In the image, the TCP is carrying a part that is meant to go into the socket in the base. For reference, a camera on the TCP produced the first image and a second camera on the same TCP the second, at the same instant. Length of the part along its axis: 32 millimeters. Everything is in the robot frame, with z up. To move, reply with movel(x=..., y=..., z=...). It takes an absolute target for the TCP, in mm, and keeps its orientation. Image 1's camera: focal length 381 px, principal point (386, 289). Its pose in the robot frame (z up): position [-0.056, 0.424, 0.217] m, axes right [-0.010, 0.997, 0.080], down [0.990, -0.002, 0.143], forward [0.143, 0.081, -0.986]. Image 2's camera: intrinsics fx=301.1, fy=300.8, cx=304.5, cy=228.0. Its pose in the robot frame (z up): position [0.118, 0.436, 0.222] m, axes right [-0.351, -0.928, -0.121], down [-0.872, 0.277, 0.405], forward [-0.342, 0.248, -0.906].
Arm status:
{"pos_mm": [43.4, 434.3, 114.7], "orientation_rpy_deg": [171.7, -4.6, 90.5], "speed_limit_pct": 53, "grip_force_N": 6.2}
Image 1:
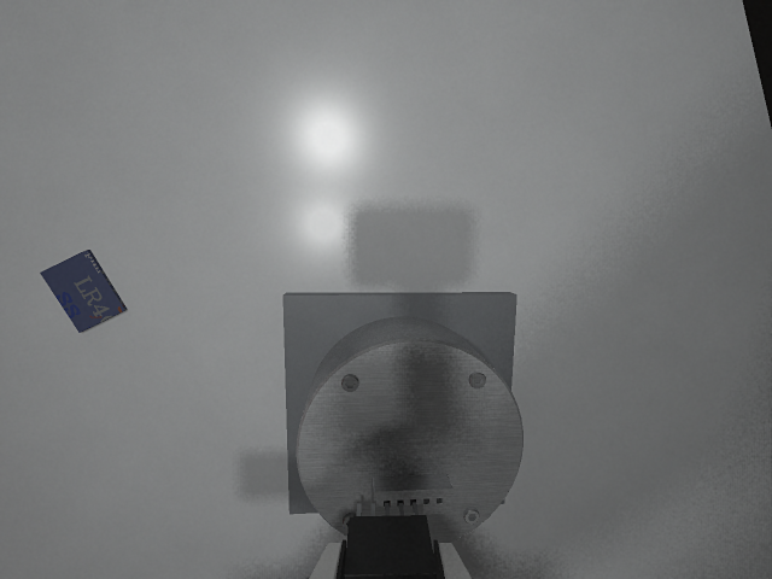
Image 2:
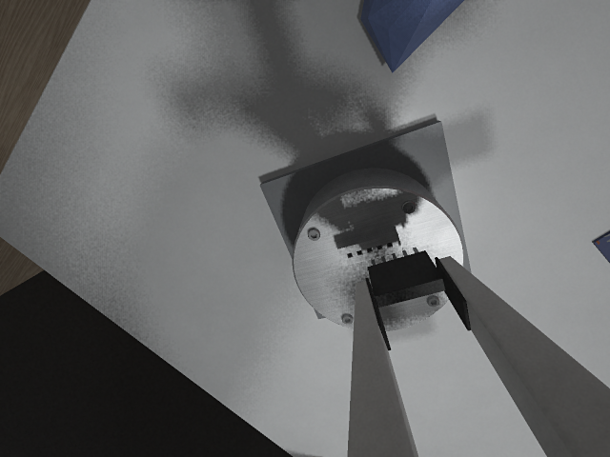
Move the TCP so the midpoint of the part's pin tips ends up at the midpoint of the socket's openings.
movel(x=46.6, y=444.9, z=110.0)
